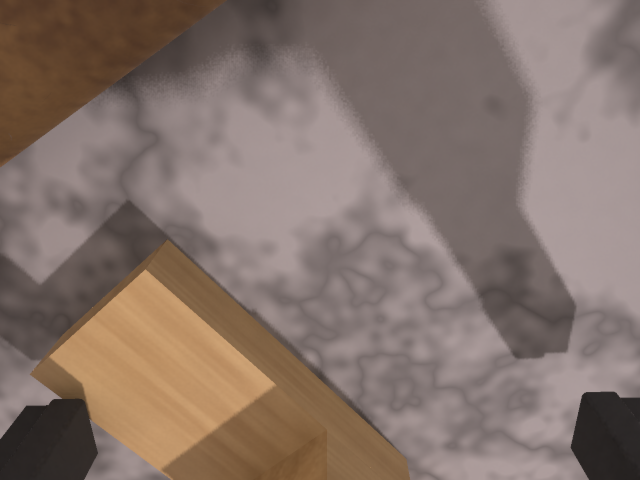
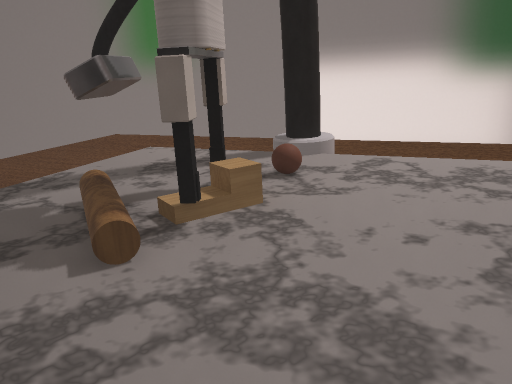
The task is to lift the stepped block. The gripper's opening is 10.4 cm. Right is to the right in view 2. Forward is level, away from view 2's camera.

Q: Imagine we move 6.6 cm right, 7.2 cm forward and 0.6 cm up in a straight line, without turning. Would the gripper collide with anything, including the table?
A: Yes
